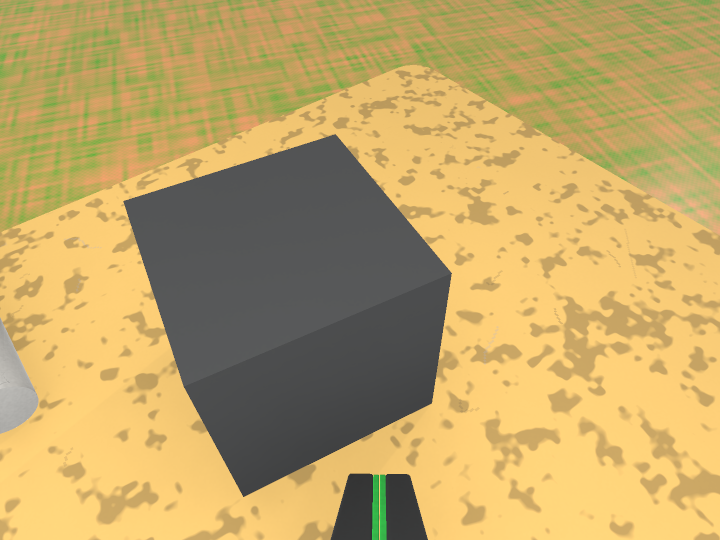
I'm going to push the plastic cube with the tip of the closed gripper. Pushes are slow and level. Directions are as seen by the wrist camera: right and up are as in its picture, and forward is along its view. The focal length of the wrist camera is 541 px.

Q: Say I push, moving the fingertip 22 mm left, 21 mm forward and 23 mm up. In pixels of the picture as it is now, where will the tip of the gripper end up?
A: (291, 384)

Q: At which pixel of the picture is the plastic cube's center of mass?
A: (290, 310)

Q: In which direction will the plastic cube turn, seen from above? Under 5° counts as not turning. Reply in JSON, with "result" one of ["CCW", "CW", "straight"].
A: {"result": "CW"}
